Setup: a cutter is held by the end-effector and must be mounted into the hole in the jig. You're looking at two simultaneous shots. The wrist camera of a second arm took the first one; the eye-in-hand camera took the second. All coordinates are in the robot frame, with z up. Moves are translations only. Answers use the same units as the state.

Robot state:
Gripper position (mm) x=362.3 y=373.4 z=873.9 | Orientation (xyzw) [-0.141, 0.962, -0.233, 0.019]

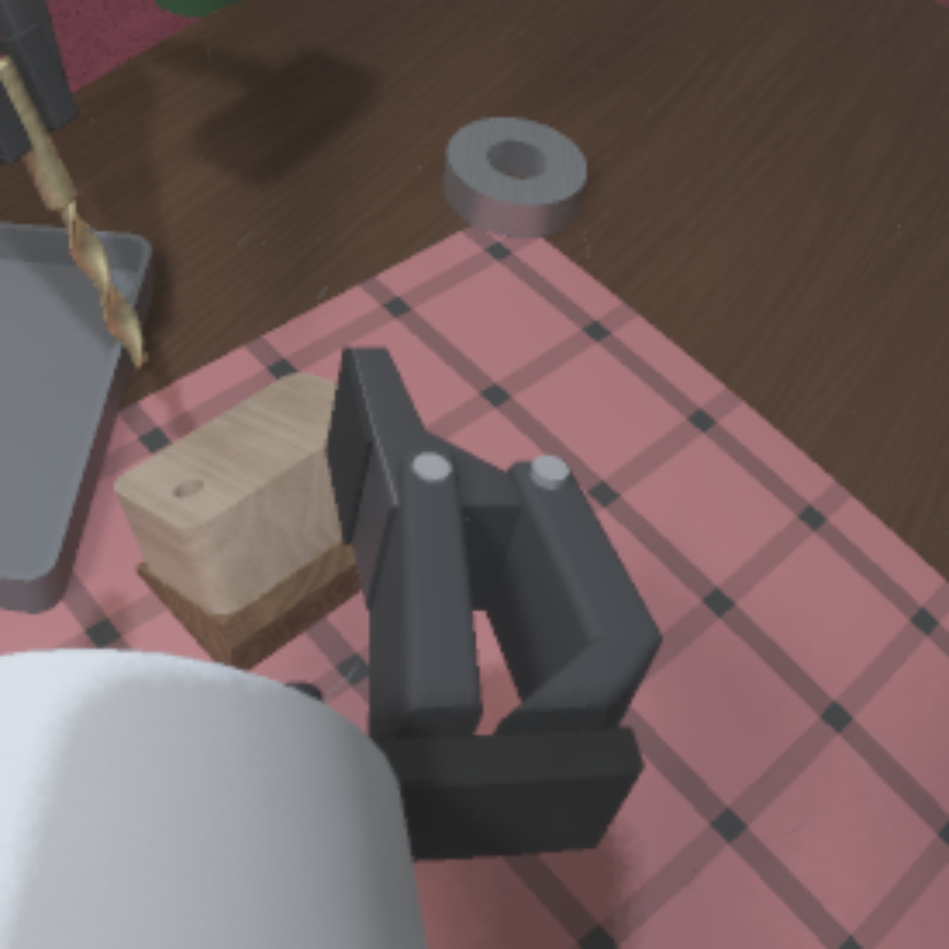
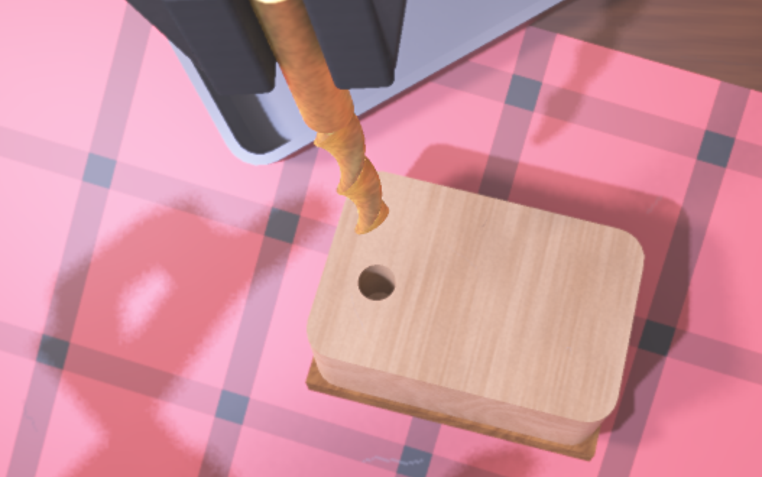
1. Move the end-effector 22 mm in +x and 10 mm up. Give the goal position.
x=384.3 y=373.4 z=883.9
